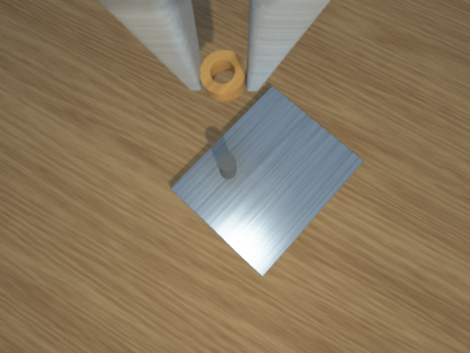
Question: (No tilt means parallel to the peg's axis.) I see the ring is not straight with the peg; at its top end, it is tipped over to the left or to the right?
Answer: It is tipped to the left.

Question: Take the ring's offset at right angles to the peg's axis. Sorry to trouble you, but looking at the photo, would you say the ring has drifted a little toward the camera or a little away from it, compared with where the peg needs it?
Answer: away

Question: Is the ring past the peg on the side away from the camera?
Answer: Yes

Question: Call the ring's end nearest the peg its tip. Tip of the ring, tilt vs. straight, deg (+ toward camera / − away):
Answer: -6°

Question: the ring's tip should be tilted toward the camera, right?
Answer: yes

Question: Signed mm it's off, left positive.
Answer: -2 mm

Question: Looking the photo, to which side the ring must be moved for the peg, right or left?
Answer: Left

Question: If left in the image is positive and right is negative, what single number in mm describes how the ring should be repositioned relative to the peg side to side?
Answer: +2 mm
